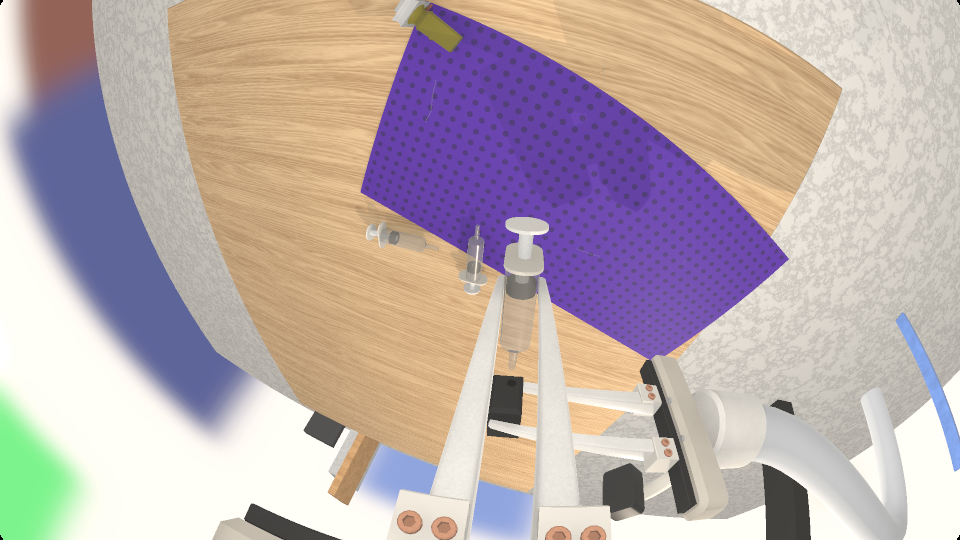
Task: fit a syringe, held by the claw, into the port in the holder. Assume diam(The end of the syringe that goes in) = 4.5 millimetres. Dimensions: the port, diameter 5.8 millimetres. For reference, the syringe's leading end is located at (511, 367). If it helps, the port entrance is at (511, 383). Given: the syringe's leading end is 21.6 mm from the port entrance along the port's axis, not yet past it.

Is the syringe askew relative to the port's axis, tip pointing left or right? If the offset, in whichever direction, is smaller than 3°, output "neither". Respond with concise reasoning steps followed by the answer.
Tip at (511, 367)
50 mm back along its center line: (521, 287)
If it were straight, that would be at (516, 287)
The difference has a component of 4.1 px right
At about 2.19 px/mm, that's 4.1 / 2.19 = 1.9 mm
Its rear end leans asin(1.9 / 50) = 2° that way, so its tip points left
Answer: neither
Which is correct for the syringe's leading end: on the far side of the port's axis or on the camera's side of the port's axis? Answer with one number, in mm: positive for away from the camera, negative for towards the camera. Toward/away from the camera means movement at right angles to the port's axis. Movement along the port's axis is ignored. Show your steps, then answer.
Tip at (511, 367), port at (511, 383)
Gap along the axis ≈ 21.6 mm
Pushed straight in, it lands at (509, 394)
Its miss has a component of 11.1 px towards the camera
Scale that way ≈ 1.22 px/mm
Offset = 11.1 / 1.22 = 9.1 mm
Answer: -9.1
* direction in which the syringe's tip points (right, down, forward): [-0.03, 0.89, 0.46]
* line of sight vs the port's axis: 44°
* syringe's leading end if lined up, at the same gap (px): (513, 356)
